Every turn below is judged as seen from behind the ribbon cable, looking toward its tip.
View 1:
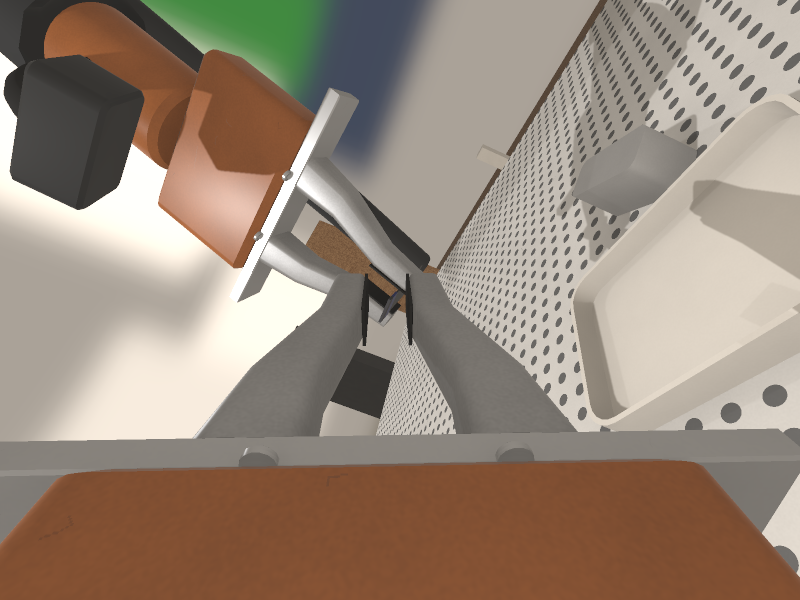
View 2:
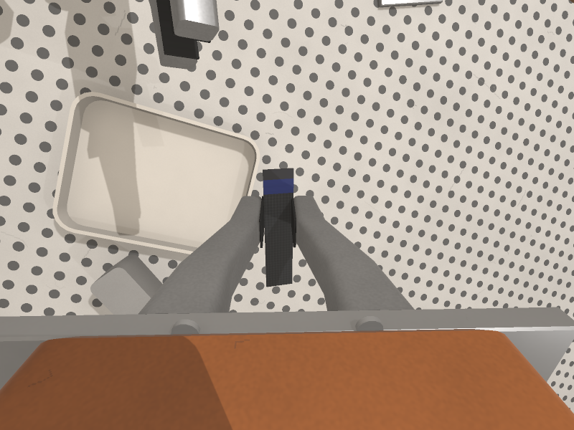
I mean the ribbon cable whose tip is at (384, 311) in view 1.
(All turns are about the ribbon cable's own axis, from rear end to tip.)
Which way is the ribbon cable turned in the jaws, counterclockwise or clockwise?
Clockwise
